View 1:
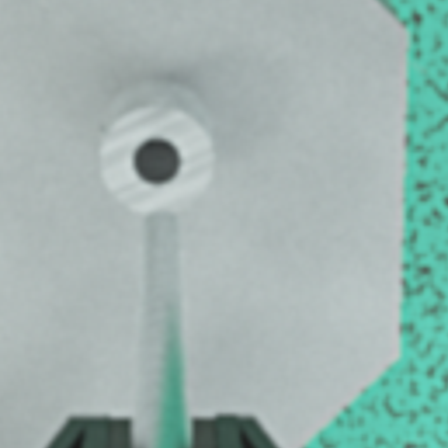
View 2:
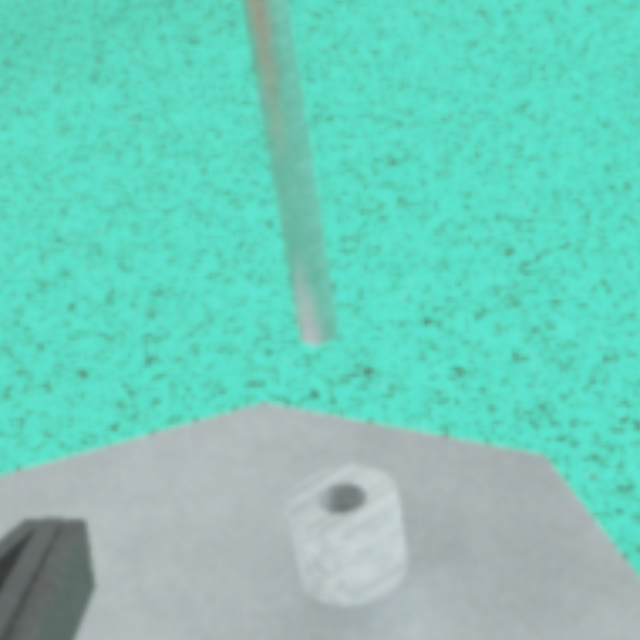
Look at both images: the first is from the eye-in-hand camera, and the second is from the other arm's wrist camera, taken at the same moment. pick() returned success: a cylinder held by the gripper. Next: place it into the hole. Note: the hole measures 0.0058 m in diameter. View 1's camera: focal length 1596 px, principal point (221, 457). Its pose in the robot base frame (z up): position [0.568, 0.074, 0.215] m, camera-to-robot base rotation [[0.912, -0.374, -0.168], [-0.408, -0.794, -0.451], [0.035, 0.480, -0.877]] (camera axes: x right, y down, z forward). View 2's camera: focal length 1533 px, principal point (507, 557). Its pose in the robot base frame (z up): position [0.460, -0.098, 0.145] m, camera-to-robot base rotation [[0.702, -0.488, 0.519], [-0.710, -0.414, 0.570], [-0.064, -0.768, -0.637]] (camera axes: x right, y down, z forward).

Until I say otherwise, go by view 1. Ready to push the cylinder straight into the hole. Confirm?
Yes. It's lined up and straight, so slide it straight in.
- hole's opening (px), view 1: (157, 161)
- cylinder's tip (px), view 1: (161, 229)
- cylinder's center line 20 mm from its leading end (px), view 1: (161, 306)
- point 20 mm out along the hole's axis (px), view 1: (156, 222)
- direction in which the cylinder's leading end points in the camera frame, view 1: [-0.03, -0.48, 0.88]
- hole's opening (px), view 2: (342, 498)
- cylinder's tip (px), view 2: (319, 334)
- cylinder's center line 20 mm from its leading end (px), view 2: (290, 161)
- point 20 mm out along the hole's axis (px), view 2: (318, 352)
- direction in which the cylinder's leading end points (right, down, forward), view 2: [0.06, 0.77, 0.64]
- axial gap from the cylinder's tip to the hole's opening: 22.3 mm
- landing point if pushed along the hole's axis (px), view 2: (346, 497)
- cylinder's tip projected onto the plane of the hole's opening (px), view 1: (161, 161)

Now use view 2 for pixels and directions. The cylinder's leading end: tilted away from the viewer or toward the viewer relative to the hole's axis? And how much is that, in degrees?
0 degrees

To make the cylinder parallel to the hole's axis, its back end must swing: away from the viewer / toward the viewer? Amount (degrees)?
0 degrees
